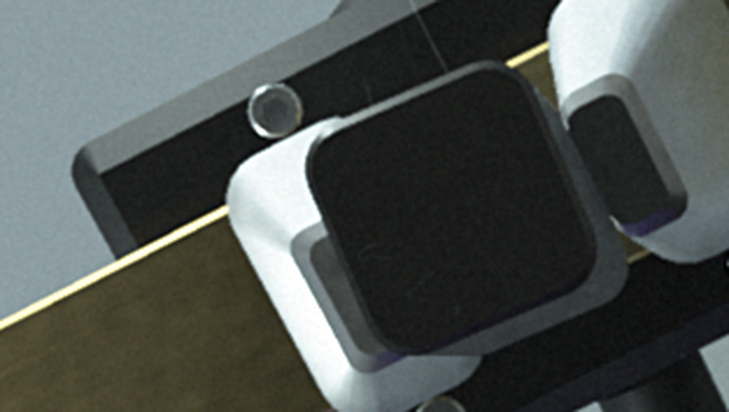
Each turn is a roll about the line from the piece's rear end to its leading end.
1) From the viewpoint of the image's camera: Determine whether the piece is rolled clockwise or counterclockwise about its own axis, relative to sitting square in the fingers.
clockwise

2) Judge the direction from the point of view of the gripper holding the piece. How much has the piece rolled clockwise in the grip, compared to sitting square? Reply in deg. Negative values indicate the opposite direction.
-4

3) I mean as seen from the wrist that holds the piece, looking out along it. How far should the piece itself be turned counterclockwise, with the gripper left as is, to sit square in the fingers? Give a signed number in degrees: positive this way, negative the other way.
-4

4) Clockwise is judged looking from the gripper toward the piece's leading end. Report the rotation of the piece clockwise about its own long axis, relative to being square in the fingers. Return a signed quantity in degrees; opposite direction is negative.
-4

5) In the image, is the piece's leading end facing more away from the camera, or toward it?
toward
